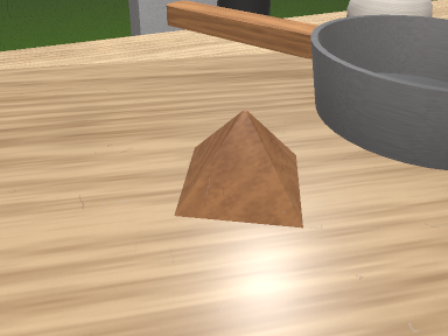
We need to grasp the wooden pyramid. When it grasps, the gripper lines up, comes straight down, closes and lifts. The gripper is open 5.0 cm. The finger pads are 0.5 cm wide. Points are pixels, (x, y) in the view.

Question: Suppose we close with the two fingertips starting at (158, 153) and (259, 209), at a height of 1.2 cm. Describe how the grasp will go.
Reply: It slips out of the fingers as they lift.
